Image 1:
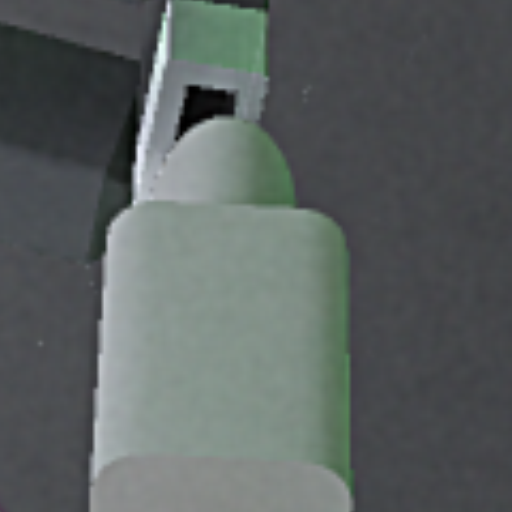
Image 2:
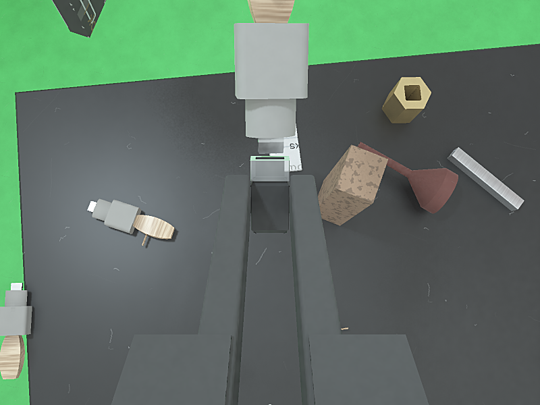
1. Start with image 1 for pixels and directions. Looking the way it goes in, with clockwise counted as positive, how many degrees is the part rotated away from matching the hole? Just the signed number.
-7
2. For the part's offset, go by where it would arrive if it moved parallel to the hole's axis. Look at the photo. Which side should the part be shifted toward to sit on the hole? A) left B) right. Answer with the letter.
A
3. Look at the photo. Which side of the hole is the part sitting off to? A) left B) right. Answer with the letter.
B
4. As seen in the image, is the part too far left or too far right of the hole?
Too far right
